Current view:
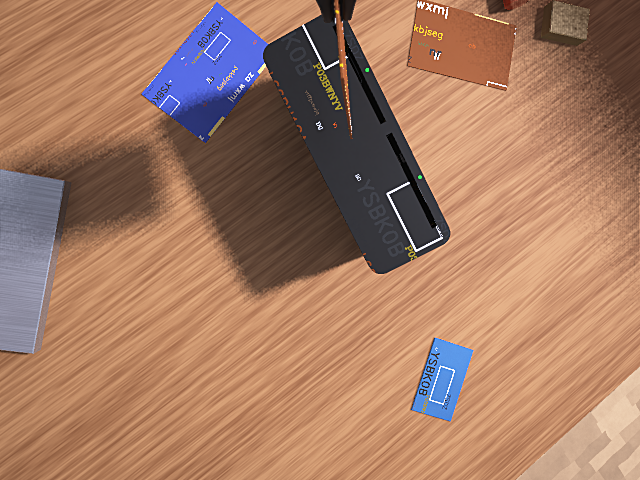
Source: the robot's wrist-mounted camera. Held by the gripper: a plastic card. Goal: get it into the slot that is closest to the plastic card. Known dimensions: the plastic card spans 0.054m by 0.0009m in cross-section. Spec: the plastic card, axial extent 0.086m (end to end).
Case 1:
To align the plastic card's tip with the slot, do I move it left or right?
Right
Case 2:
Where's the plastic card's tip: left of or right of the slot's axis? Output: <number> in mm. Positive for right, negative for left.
-8
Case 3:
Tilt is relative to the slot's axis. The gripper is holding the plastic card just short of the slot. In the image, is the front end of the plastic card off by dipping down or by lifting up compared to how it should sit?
down
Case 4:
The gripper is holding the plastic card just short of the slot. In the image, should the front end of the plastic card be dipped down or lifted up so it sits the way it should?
up
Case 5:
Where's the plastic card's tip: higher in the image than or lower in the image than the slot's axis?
Lower
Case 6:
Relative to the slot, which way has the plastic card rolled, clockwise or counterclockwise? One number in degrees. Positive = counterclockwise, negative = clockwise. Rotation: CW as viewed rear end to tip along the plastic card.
-22
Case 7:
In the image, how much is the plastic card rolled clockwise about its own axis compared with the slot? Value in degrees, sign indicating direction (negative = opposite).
22
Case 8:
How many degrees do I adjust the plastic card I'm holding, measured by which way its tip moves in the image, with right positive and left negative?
-4°
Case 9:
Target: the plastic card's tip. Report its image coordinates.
(346, 79)
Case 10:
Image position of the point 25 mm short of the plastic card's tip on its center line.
(344, 58)
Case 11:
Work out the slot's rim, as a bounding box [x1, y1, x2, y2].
[332, 23, 386, 124]
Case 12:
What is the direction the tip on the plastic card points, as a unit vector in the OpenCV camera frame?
[0.10, -0.05, 0.99]
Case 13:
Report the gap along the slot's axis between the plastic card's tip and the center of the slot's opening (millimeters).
35
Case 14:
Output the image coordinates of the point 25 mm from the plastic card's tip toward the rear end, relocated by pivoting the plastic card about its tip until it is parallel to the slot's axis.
(348, 62)
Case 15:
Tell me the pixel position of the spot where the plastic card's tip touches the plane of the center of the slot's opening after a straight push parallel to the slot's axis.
(344, 96)
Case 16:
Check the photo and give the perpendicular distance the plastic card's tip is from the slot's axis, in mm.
14
